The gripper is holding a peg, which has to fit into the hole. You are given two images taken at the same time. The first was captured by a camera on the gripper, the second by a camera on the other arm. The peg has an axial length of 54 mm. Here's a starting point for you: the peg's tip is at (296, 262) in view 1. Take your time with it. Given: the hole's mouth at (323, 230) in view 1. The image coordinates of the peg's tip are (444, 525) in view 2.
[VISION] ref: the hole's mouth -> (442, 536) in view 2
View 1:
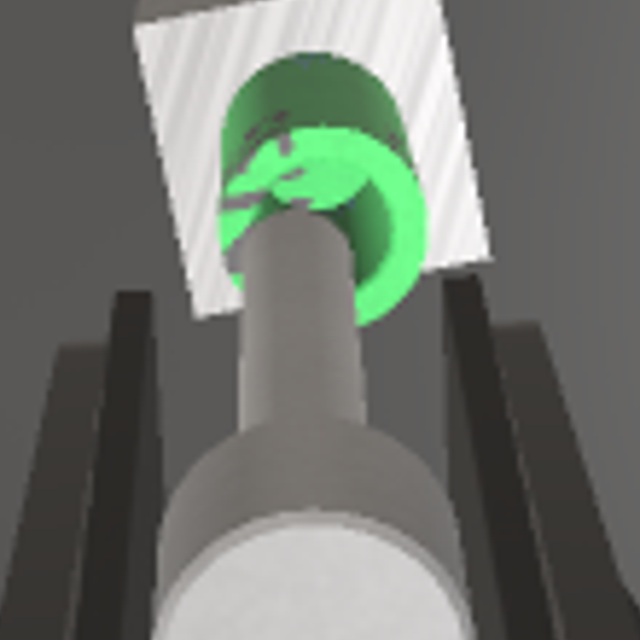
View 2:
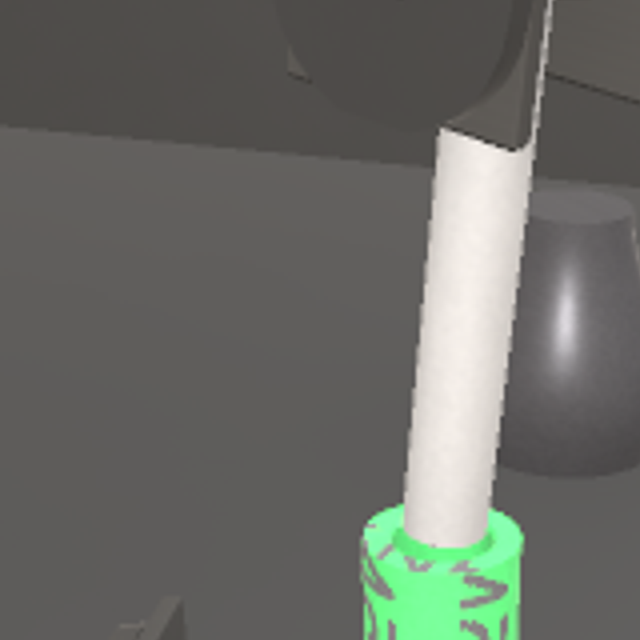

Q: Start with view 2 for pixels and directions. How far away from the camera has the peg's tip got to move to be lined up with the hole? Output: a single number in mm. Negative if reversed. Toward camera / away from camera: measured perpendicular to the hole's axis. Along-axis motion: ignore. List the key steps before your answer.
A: View 2: tip at (444, 525), hole at (442, 536)
View 1: tip at (296, 262), hole at (323, 230)
Let g be the gap along the axis, d the offset away from view 2's camera, and s the offset to the right in view 2
s ≈ 0.1 mm
In view 2 it looks 0.8 mm out along the axis: 0.89 g + 0.46 d = 0.8
In view 1 it looks -1.9 mm across the axis (right is positive): 0.86 d + 0.52 s = -1.9
Solving: g = 2.1 mm, d = -2.3 mm
Answer: 2.3
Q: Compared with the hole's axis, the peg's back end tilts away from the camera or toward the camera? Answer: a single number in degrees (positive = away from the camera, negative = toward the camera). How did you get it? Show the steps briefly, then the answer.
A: If it were straight, the peg would be seen about 63° from end-on
It's seen about 59° from end-on
Its back end leans 63 - 59 = 4° toward the camera, so its tip points away from the camera
Answer: -4
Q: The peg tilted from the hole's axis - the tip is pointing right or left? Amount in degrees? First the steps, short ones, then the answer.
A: Tip at (444, 525)
20 mm back along its center line: (470, 286)
If it were straight, that would be at (448, 278)
The difference has a component of 22.4 px right
At about 13.99 px/mm, that's 22.4 / 13.99 = 1.6 mm
Its back end leans asin(1.6 / 20) = 5° that way, so its tip points left
Answer: left, 5°
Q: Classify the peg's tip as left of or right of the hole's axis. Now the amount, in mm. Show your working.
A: Tip at (444, 525), hole at (442, 536)
Gap along the axis ≈ 2.1 mm
Pushed straight in, it lands at (444, 549)
Its miss has a component of 1.8 px right
Scale that way ≈ 12.79 px/mm
Offset = 1.8 / 12.79 = 0.1 mm
Answer: right, 0.1 mm
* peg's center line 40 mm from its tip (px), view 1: (308, 533)
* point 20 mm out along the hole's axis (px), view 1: (333, 308)
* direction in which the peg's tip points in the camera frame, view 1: [-0.02, -0.29, 0.96]
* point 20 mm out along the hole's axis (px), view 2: (446, 295)
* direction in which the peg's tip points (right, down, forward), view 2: [-0.13, 0.85, 0.50]
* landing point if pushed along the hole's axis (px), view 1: (295, 254)
